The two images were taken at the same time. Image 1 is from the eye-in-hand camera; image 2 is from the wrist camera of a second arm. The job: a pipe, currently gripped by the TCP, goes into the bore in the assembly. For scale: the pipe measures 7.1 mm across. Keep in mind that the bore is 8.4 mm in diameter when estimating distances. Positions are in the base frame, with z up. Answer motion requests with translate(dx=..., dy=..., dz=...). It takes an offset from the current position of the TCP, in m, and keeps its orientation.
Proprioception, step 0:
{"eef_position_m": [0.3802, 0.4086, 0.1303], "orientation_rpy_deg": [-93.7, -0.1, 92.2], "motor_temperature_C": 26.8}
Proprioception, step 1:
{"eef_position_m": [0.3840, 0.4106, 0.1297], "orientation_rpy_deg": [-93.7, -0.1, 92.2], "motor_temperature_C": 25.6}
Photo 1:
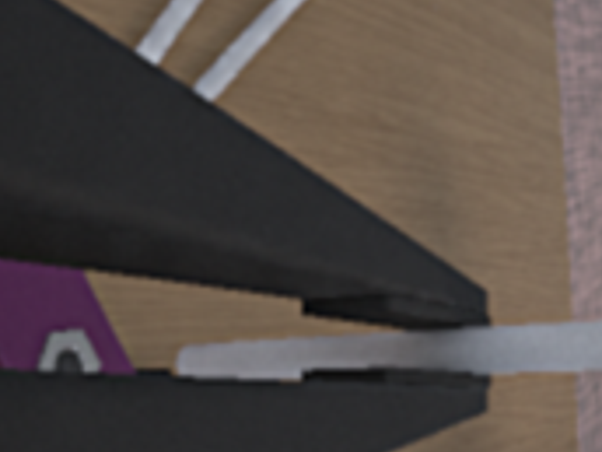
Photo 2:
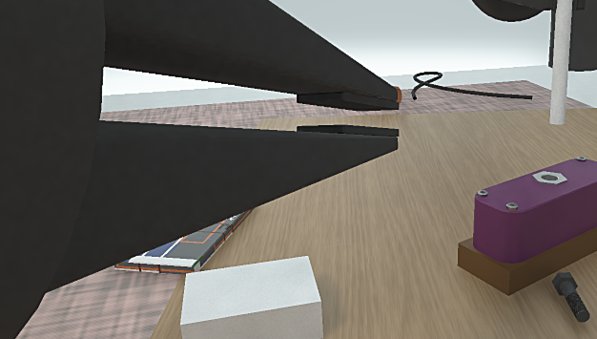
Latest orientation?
[-93.7, -0.1, 92.2]

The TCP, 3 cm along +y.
translate(dx=0.0000, dy=0.0300, dz=0.0000)

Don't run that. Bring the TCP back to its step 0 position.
translate(dx=-0.0038, dy=-0.0020, dz=0.0006)
